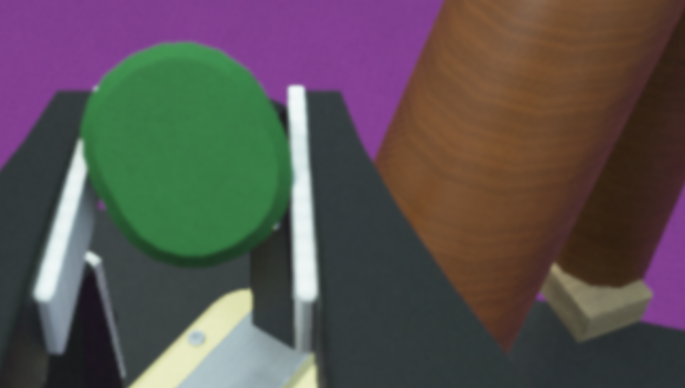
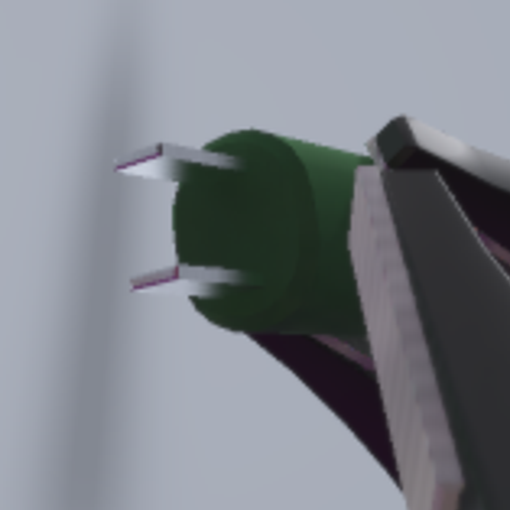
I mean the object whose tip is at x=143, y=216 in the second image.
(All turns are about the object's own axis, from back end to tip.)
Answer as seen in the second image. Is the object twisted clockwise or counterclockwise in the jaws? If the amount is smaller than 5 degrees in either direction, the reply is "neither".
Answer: clockwise
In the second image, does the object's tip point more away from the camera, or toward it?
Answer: toward
